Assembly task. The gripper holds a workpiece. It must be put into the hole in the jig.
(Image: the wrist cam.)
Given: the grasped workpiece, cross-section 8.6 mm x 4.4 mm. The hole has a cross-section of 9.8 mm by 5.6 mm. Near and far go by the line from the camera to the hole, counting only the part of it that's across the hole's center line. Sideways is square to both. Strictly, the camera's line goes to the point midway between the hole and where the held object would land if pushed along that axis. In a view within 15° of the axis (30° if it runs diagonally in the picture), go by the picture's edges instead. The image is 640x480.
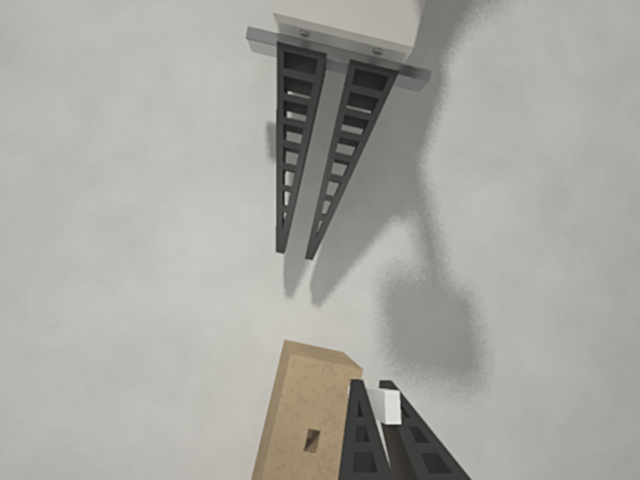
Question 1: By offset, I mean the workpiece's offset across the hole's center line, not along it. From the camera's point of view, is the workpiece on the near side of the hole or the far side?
The near side.
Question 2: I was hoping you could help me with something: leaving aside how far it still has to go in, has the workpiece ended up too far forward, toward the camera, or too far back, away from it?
forward
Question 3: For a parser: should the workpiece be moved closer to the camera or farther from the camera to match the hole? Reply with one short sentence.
It should be moved farther from the camera.
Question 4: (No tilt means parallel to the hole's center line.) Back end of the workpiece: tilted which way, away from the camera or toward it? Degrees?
Toward the camera, 12°
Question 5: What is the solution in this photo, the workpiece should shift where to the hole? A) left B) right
A
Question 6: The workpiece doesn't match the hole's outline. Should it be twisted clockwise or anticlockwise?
clockwise
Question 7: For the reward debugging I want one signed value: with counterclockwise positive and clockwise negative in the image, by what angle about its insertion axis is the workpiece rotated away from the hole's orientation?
10°
